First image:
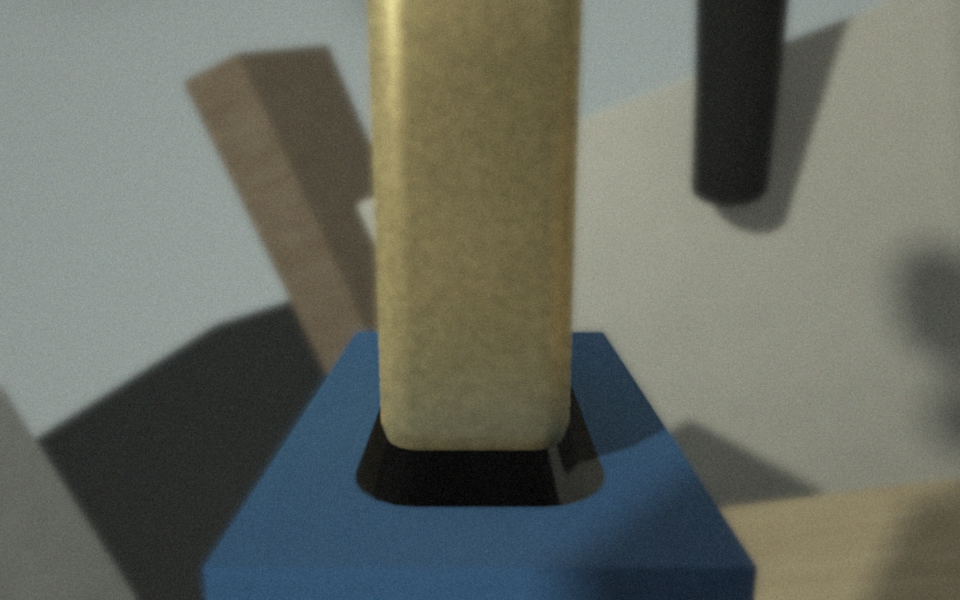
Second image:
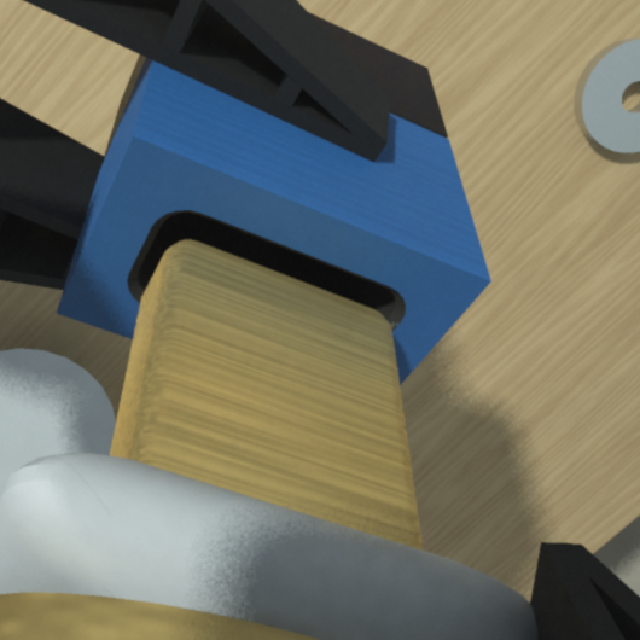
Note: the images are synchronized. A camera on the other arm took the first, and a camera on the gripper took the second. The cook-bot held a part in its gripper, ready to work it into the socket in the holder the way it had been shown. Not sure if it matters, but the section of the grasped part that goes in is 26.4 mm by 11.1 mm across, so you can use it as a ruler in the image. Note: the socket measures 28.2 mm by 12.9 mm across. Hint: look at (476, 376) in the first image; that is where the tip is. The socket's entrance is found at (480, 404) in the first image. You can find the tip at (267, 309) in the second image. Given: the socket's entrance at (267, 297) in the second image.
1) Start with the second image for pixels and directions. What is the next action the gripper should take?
It's lined up and straight, so guide it straight in.
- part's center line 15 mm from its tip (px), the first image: (476, 172)
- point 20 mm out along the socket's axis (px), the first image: (480, 132)
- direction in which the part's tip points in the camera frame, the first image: [0.00, 0.97, 0.23]
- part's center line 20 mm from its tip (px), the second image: (263, 458)
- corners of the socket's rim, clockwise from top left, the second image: (170, 209), (407, 301), (349, 373), (128, 294)
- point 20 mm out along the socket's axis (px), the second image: (264, 440)
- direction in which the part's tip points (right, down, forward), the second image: [0.05, -0.64, 0.76]
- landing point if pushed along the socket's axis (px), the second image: (267, 295)
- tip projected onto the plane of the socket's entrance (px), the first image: (476, 404)

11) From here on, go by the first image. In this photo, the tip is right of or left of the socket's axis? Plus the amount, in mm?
0.3 mm left

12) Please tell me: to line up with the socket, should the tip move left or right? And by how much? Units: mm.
0.3 mm right
